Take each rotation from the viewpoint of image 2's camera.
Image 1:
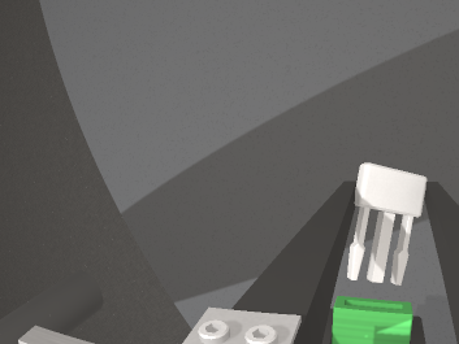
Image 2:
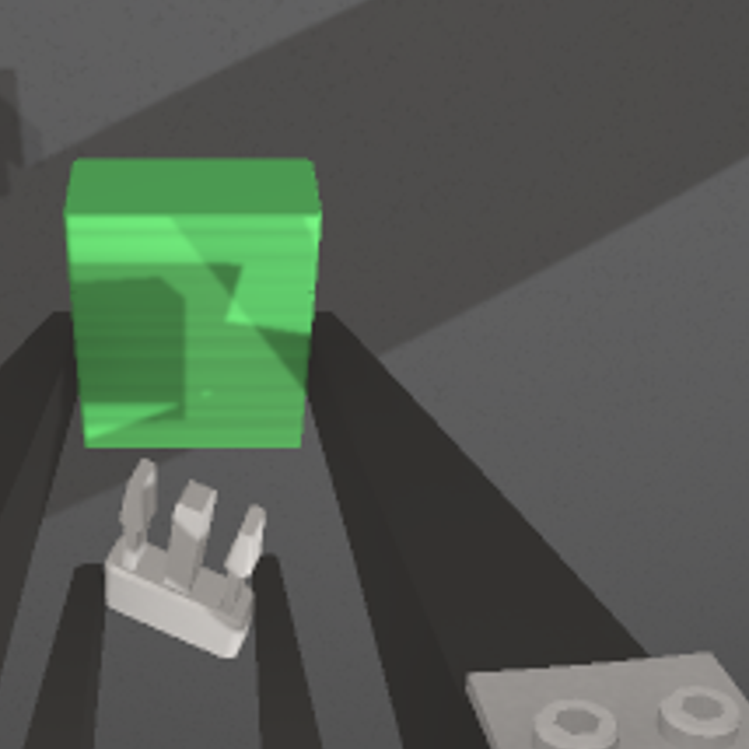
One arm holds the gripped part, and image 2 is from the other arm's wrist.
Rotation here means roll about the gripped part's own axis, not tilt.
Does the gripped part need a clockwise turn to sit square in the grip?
no
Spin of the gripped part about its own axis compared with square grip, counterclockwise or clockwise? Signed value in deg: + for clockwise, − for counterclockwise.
25
